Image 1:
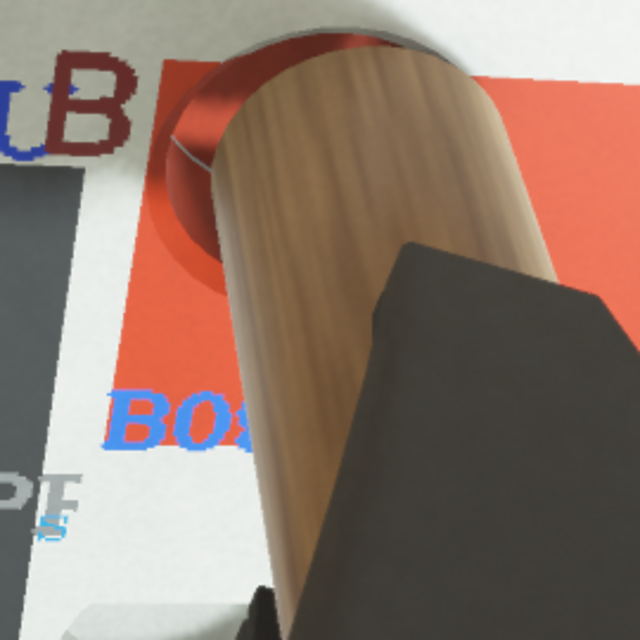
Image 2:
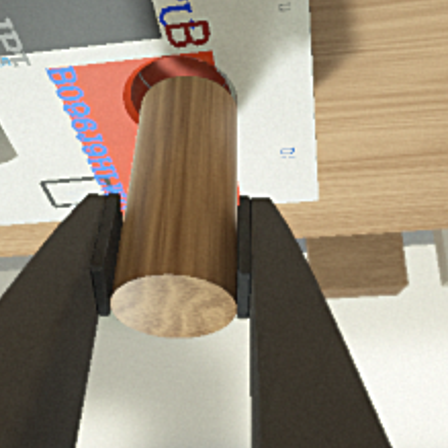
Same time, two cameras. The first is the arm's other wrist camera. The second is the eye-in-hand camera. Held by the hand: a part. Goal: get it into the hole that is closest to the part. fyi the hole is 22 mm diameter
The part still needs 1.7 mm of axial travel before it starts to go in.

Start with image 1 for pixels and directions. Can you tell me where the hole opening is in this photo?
(323, 174)

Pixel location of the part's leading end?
(360, 171)

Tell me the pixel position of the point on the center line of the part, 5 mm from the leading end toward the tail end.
(372, 216)

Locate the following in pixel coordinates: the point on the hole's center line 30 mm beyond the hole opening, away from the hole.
(394, 483)

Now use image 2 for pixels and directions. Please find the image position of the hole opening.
(180, 101)

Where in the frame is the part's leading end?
(189, 113)

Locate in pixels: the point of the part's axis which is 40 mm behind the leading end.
(176, 271)

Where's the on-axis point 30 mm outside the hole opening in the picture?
(170, 211)

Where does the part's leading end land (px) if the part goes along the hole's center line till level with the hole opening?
(189, 108)

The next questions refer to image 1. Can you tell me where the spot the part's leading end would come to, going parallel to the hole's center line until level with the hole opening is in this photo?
(357, 156)

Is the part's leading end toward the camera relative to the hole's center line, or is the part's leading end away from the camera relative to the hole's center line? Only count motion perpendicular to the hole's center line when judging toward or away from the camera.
Toward

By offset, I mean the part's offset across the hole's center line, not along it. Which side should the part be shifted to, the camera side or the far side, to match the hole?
The far side, 1 mm.

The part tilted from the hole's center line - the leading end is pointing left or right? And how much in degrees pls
0 deg

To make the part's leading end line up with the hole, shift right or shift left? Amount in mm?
Left, 3 mm

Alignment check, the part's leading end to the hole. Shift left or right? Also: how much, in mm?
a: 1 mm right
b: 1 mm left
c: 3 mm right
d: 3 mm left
d

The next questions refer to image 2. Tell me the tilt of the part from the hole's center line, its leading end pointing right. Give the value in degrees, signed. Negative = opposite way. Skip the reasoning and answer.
0
